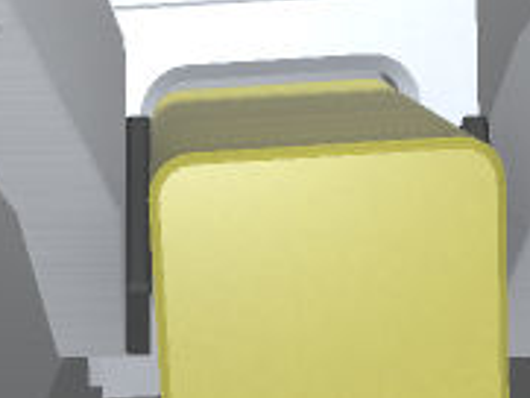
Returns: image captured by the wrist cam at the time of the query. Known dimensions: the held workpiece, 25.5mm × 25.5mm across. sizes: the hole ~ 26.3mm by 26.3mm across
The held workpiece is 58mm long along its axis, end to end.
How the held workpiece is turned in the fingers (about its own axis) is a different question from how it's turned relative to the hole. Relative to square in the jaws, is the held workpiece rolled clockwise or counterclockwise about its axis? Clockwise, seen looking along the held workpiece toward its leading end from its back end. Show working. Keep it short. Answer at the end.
Across its leading end, its midline runs from (164, 214) to (394, 200)
Square in the fingers, that would run from (163, 207) to (394, 207)
So it's rolled about 4° counterclockwise
Answer: Counterclockwise

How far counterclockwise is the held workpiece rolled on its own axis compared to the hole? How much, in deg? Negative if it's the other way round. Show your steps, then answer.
Across its leading end, its midline runs from (164, 214) to (394, 200)
Matched to the hole, that would run from (164, 214) to (394, 200)
So it's rolled about 0°
Answer: 0

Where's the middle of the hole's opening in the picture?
(283, 199)

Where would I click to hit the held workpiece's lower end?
(279, 207)

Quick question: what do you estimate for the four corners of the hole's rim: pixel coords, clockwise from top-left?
(154, 84), (402, 68), (409, 311), (169, 325)

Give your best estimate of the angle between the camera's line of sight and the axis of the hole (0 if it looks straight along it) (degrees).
9

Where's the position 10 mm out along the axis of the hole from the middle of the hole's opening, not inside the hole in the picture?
(290, 212)

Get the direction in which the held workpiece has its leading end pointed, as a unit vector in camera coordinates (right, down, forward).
[0.01, -0.23, 0.97]

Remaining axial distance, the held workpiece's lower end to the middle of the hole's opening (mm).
Can't tell exactly when looking along the axis: probably 0 to 14 mm. A side view would help.

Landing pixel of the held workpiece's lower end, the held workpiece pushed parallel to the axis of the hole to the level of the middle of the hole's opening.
(274, 198)
